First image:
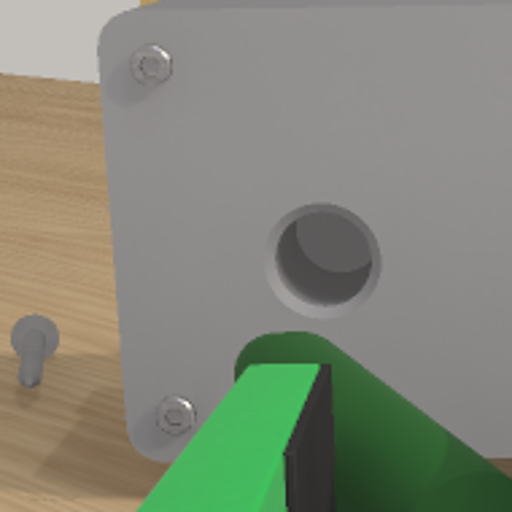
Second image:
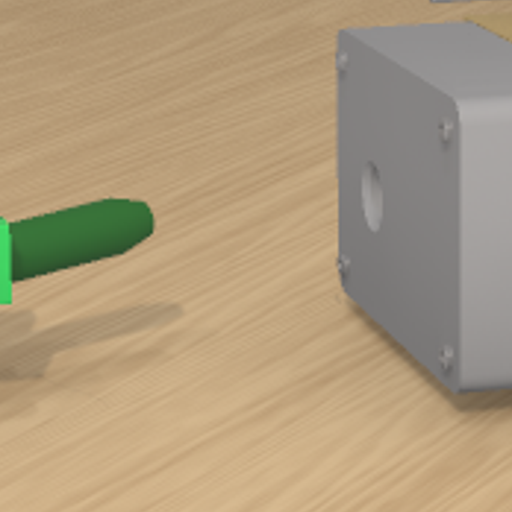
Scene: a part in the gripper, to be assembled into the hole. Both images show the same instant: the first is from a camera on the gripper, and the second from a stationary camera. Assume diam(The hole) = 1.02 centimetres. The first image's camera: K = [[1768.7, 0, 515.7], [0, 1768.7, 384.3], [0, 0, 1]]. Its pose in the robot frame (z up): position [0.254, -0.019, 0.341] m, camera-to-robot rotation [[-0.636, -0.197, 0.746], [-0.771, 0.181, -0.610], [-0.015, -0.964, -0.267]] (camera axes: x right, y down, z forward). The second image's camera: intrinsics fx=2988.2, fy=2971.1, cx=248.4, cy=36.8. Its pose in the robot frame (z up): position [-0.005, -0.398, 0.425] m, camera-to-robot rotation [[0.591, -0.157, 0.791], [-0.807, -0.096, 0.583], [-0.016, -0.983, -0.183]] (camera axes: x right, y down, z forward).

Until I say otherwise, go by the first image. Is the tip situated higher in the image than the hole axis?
No
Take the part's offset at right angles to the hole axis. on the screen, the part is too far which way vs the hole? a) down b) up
a
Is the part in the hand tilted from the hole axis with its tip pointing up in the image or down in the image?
Up
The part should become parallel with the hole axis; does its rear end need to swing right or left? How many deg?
Left, 25°
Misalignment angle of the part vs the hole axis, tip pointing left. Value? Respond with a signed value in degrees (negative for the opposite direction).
25
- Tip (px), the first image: (271, 370)
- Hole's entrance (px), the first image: (322, 261)
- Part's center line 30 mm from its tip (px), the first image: (405, 487)
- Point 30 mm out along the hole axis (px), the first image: (285, 329)
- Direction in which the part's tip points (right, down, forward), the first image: [-0.43, -0.27, 0.86]
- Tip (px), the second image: (142, 219)
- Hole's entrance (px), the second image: (372, 196)
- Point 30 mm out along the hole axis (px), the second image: (201, 208)
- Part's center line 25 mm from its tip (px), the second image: (21, 250)
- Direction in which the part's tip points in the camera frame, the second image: [0.77, -0.17, 0.61]
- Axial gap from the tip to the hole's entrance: 40.2 mm
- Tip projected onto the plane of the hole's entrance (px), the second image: (372, 201)
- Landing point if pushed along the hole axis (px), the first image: (323, 270)
